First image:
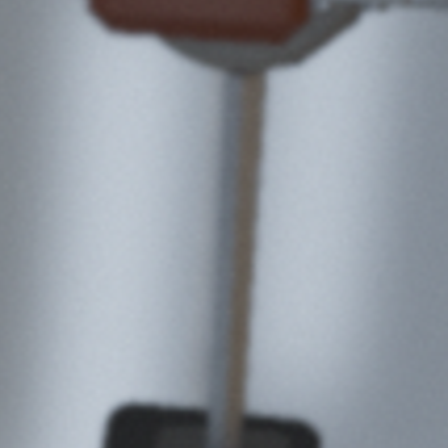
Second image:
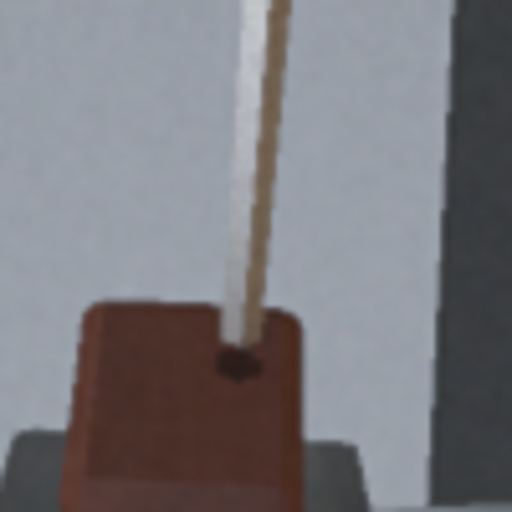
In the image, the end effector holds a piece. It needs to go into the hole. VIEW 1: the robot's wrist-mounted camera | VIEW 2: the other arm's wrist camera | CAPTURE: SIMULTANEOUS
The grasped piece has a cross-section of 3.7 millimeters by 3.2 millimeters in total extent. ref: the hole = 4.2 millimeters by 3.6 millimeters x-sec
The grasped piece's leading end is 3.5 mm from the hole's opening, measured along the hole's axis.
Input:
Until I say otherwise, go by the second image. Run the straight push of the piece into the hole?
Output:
Yes. It's lined up and straight, so guide it straight in.
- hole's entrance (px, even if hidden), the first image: (244, 33)
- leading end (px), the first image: (242, 72)
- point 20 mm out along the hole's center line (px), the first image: (232, 244)
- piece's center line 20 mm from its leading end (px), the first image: (231, 278)
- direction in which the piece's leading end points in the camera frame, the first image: [0.05, -0.91, -0.41]
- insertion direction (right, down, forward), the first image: [0.05, -0.91, -0.41]
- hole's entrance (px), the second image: (239, 363)
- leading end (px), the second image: (241, 333)
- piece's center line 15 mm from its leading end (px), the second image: (252, 189)
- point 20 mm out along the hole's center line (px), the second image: (252, 173)
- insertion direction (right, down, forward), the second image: [-0.03, 0.66, 0.75]
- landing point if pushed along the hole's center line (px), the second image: (239, 363)
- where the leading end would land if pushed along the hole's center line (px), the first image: (244, 33)
